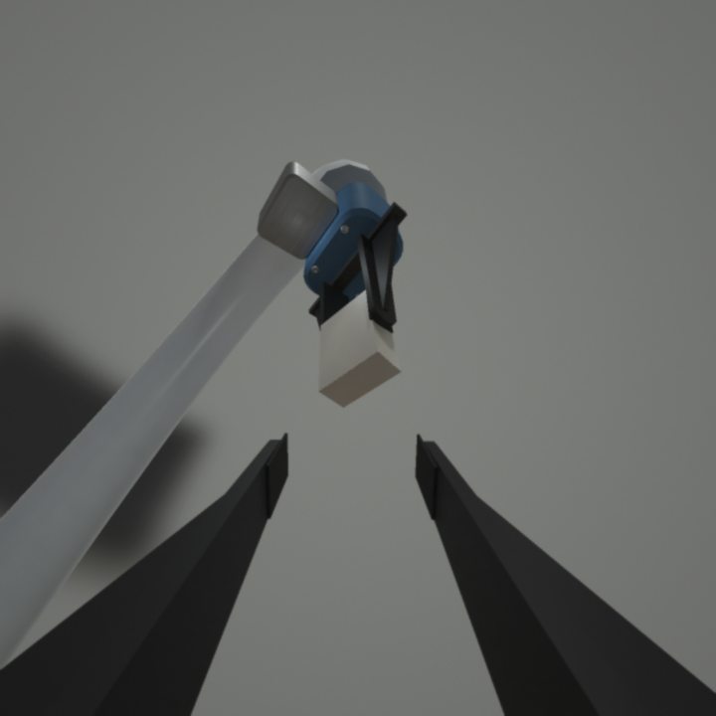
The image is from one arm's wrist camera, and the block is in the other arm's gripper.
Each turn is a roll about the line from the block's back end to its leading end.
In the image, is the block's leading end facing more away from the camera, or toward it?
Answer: Toward

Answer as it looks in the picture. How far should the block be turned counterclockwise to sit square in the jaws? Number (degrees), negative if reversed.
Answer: 11

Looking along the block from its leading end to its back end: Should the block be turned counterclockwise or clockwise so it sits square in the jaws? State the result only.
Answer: Counterclockwise

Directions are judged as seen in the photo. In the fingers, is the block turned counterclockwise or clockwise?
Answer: Clockwise
